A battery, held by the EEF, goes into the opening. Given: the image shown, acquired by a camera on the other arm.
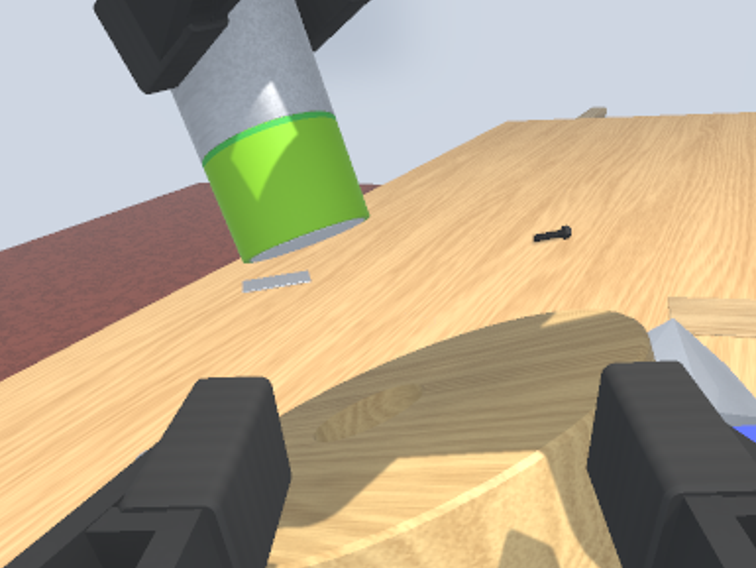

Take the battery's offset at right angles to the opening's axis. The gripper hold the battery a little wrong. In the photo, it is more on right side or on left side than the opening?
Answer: Right side
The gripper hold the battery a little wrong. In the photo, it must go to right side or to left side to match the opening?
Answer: Left side
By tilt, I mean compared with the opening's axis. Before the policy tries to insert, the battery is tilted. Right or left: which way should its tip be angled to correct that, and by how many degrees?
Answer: Right, 4 degrees
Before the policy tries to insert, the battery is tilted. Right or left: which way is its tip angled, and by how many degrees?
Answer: Left, 4 degrees
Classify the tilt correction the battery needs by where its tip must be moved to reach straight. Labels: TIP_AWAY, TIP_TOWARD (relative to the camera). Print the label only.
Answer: TIP_AWAY
